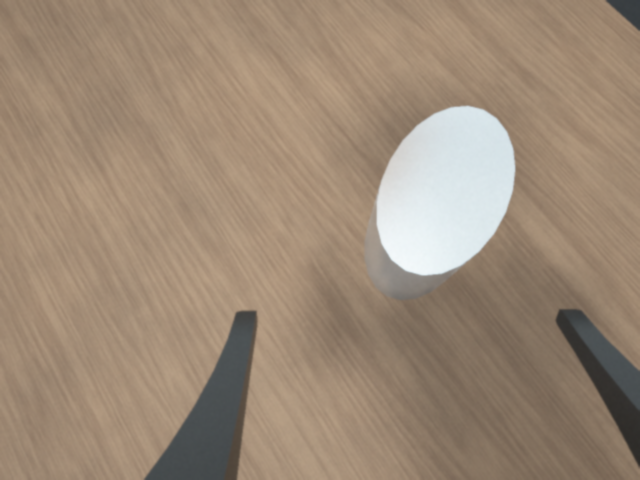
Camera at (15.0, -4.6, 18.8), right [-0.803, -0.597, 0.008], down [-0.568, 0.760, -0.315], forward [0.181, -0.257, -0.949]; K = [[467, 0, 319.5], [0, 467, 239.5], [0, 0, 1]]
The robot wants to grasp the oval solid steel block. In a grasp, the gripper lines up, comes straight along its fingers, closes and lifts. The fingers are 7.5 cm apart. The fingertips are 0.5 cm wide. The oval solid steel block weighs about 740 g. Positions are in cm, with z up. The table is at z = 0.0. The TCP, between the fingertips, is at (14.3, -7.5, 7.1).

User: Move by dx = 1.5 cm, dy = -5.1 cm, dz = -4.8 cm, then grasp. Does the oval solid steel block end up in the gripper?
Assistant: Yes.

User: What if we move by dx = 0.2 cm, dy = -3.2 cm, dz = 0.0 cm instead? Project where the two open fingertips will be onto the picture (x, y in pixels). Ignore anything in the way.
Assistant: (325, 215) and (604, 214)
